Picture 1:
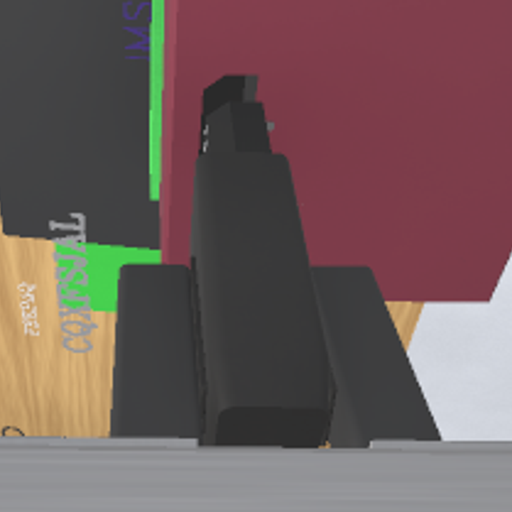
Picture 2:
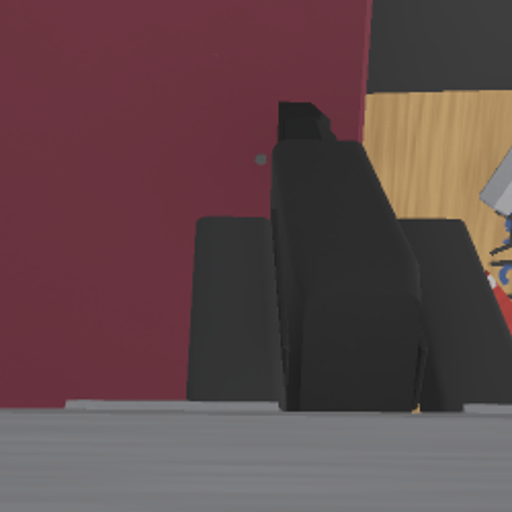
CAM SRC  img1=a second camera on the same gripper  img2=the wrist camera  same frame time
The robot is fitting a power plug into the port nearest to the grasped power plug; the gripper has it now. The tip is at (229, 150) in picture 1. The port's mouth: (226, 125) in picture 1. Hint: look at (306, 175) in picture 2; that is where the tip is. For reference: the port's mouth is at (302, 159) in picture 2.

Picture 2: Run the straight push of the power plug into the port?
Yes. It's lined up and straight, so push it straight in.

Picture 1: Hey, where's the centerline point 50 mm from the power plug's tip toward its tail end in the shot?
(260, 414)

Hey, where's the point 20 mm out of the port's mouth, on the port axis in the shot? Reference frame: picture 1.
(236, 202)

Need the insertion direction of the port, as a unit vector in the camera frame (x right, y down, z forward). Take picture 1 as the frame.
[0.01, -0.65, 0.76]

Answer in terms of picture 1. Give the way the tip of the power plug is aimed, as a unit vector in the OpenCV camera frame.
[0.01, -0.65, 0.76]

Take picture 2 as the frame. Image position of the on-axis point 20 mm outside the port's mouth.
(314, 206)

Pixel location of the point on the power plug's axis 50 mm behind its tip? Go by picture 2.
(350, 347)

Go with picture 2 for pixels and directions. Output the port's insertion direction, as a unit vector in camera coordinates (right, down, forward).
[0.01, -0.32, 0.95]

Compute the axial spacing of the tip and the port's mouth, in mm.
7 mm

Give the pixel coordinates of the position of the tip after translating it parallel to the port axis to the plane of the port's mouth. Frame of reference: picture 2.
(302, 159)

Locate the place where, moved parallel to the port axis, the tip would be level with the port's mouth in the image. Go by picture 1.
(226, 125)
